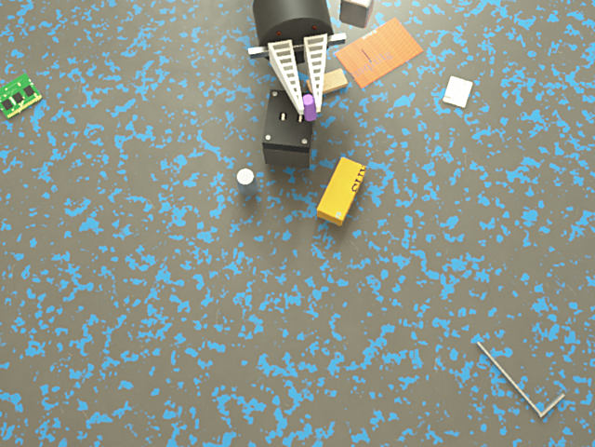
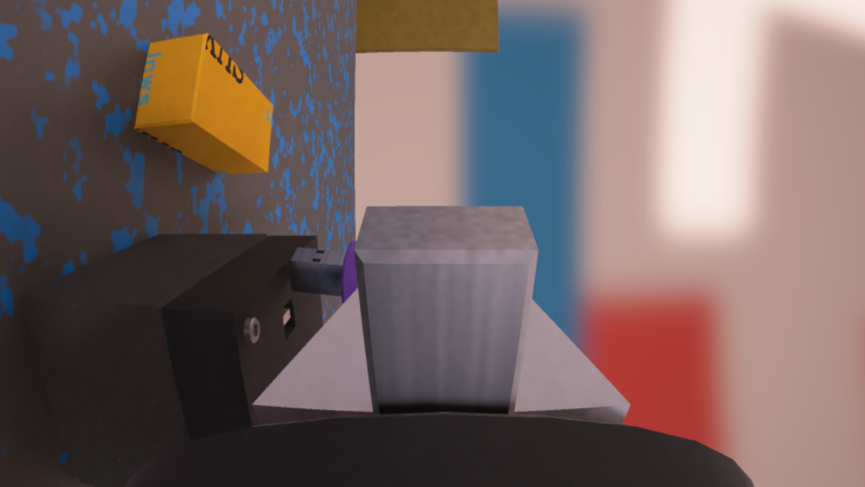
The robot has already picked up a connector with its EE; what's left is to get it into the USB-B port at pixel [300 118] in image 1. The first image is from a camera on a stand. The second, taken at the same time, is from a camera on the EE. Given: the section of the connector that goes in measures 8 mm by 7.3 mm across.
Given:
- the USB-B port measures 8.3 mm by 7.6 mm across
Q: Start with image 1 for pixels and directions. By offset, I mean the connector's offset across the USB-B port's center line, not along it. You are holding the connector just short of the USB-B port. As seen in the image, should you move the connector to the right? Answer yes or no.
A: No

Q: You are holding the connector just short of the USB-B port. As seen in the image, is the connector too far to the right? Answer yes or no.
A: Yes
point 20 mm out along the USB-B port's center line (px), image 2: (375, 320)
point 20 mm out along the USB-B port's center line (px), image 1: (300, 108)
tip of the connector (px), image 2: (294, 267)
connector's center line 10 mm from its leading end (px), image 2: (337, 271)
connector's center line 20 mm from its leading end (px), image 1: (309, 110)
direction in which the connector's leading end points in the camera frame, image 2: [-1.00, -0.09, -0.02]
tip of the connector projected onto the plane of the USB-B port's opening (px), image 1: (311, 121)
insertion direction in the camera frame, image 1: [0.03, 0.29, 0.96]

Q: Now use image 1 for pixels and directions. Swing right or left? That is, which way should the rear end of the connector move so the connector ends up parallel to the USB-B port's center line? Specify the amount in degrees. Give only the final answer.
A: right, 5.1°

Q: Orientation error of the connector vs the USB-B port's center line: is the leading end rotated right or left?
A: right
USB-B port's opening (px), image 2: (289, 318)
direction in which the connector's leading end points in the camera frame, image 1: [0.12, 0.30, 0.95]
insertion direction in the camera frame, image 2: [-1.00, 0.00, 0.01]
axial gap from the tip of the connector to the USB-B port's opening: 1.7 mm
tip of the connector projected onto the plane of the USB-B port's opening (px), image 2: (287, 267)

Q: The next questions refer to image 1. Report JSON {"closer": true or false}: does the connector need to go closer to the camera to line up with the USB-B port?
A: {"closer": false}

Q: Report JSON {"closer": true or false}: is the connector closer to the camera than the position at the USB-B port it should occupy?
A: {"closer": true}

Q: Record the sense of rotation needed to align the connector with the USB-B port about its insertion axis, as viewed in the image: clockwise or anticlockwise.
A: clockwise

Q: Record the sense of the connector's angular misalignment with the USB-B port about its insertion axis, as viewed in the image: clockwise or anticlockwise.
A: anticlockwise
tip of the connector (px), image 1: (311, 120)

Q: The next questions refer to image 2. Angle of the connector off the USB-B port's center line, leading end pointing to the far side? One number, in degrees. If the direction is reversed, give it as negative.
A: -1.9

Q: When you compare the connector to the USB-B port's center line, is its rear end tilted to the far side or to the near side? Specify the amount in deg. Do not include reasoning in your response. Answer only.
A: far side, 1.9°

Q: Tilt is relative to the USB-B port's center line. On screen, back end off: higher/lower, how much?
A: Lower, 4.7°
